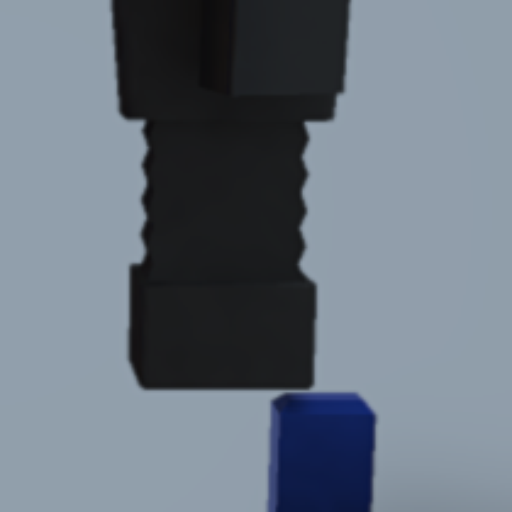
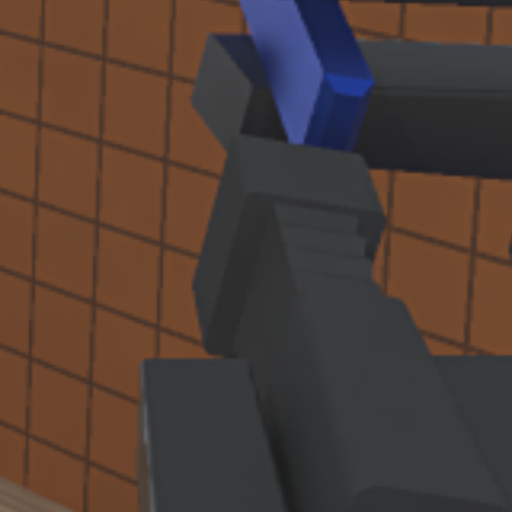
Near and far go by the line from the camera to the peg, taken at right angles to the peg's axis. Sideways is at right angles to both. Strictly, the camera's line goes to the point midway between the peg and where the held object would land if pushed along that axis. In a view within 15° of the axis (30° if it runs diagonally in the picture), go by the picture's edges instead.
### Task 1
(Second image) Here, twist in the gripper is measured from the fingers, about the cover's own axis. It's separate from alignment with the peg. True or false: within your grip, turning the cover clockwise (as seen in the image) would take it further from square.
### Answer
True
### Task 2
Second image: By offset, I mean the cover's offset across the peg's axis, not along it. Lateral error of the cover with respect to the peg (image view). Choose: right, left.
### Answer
Left
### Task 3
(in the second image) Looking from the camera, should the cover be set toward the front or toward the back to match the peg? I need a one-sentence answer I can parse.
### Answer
It should be set toward the front.
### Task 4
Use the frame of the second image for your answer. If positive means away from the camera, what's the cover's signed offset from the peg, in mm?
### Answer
+5.6 mm
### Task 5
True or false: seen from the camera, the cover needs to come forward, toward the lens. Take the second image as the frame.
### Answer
True
